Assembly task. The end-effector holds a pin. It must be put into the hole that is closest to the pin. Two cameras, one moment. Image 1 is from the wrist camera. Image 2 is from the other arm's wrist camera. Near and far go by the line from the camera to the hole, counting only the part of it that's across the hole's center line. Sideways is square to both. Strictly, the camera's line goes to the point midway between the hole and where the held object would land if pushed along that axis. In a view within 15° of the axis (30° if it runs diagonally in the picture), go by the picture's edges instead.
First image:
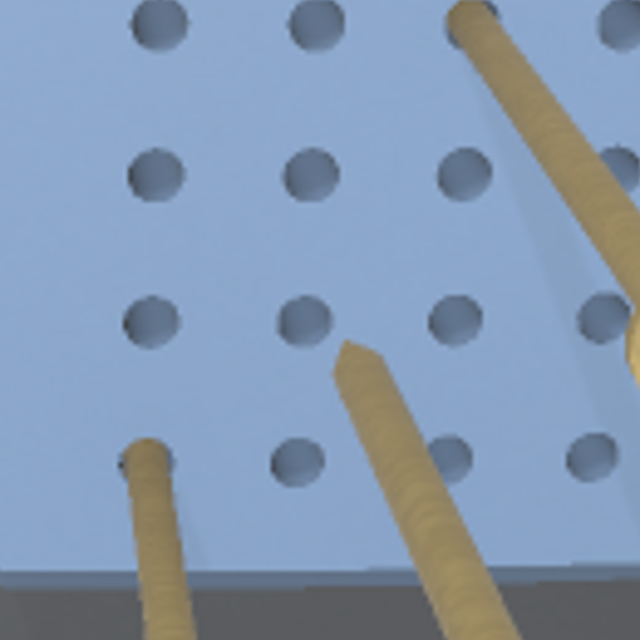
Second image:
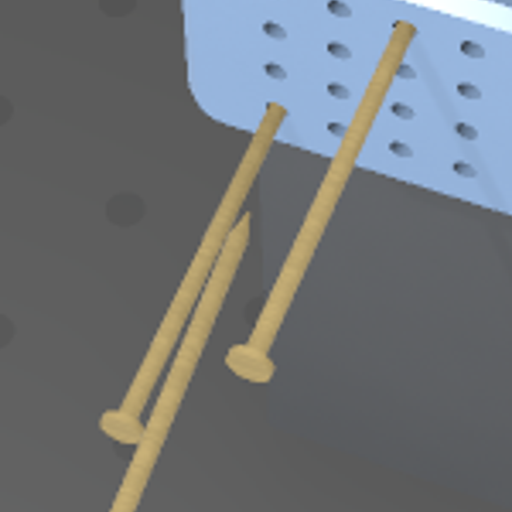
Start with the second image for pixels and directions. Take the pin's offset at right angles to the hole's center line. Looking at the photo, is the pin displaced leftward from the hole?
Yes

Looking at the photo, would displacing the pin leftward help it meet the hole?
No

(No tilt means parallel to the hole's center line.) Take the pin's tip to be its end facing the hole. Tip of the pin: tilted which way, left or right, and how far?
2° to the left

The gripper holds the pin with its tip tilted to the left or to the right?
The tip is tilted to the left.
